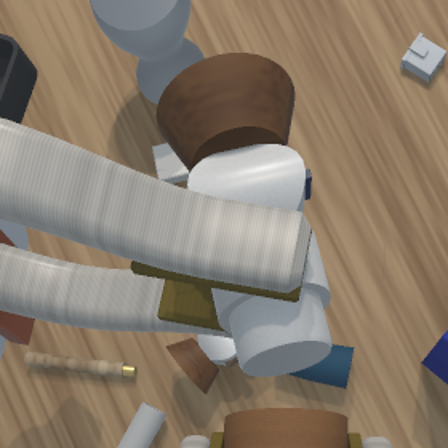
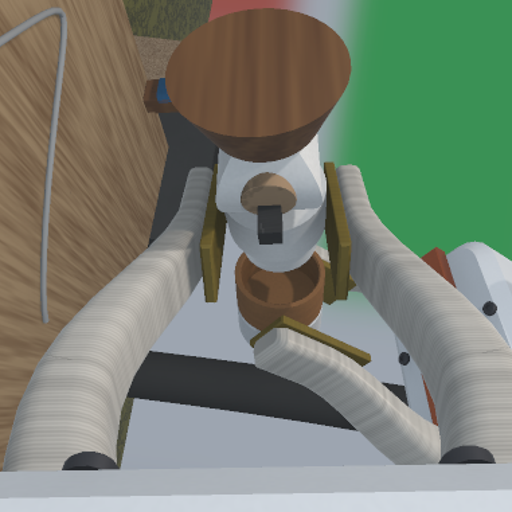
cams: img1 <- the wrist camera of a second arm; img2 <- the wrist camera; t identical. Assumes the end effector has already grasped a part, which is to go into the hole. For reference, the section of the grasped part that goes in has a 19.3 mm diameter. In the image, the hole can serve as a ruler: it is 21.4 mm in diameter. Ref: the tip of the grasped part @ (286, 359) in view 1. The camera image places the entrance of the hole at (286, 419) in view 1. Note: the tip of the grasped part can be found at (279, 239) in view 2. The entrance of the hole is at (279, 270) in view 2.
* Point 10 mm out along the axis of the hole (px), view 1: (286, 370)
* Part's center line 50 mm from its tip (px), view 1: (235, 147)
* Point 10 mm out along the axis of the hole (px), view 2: (279, 245)
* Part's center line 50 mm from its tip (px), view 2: (262, 104)
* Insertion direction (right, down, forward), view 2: [0.01, 0.76, 0.65]
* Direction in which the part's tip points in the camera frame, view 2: [0.07, 0.59, 0.81]
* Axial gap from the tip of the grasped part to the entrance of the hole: 12.3 mm
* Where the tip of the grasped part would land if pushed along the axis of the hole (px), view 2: (279, 270)
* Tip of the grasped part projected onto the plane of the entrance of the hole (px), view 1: (286, 419)

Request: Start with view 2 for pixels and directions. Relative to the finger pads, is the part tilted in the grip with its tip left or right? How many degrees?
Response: Right, 4°

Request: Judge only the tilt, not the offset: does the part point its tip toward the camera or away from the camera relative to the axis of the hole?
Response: Away

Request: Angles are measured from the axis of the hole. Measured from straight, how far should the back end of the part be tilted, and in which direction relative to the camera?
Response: 13°, away from the camera

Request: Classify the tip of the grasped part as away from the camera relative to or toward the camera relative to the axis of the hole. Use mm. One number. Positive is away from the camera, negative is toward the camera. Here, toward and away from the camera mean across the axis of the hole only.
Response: 0.1

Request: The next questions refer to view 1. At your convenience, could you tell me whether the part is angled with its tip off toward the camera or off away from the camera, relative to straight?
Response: Toward

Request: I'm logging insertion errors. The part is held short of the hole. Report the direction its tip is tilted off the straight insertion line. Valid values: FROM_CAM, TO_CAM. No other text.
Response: TO_CAM
